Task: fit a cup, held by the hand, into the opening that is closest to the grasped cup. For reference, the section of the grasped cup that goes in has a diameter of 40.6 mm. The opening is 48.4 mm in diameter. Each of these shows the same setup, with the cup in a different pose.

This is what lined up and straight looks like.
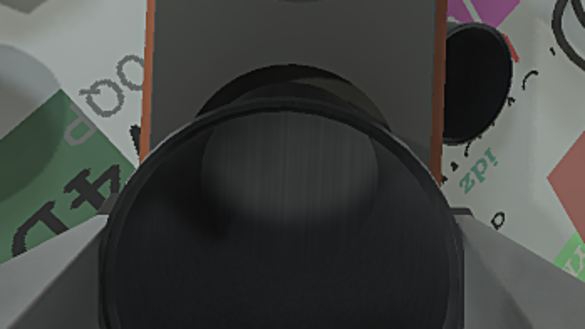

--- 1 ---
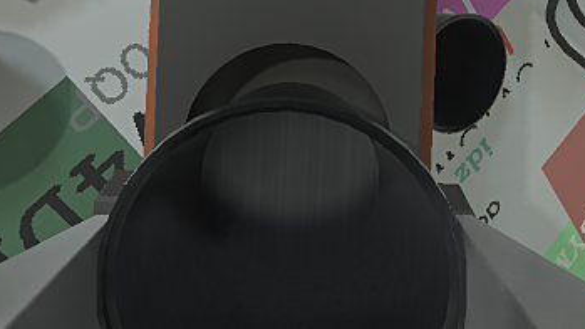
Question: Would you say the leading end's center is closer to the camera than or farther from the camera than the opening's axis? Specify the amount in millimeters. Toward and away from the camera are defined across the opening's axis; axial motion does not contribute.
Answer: 2.3 mm farther
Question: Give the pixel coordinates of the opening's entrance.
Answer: [287, 147]
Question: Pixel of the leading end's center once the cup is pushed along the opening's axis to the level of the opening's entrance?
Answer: [291, 158]

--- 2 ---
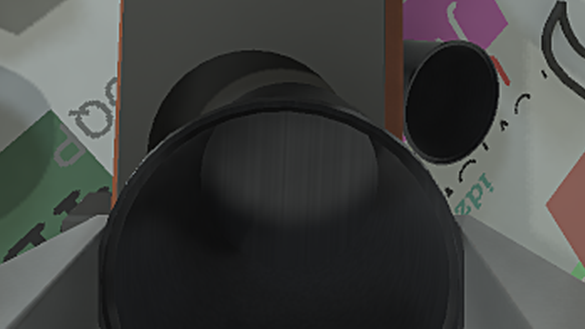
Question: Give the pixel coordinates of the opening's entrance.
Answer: [251, 156]
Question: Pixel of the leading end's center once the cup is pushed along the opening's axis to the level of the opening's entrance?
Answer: [291, 162]

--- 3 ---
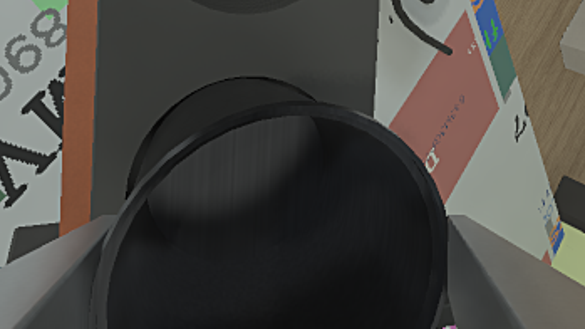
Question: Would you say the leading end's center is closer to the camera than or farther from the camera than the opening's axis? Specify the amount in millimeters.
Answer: 3.6 mm closer
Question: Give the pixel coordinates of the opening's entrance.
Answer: [240, 186]
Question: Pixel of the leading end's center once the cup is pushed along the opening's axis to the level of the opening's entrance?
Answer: [237, 170]

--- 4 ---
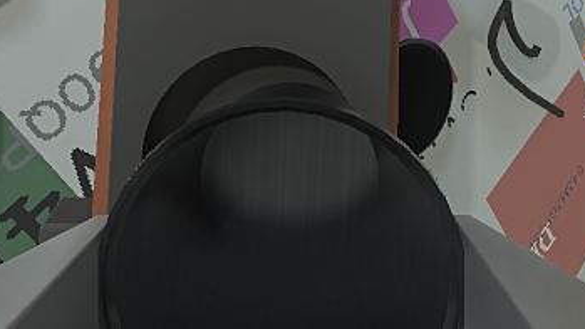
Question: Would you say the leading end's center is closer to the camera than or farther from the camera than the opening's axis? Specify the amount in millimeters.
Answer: 4.0 mm farther
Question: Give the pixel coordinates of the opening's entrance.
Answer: [252, 157]
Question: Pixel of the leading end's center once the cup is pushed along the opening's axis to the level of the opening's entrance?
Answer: [288, 170]

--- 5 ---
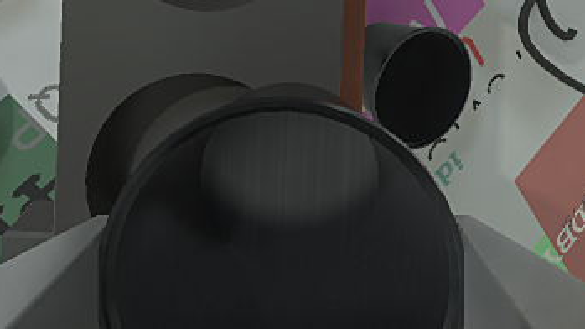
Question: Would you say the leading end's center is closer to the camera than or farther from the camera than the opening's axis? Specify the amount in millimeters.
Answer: 6.4 mm closer
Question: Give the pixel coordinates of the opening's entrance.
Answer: [196, 183]
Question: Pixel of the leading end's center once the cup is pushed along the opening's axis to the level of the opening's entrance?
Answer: [289, 174]
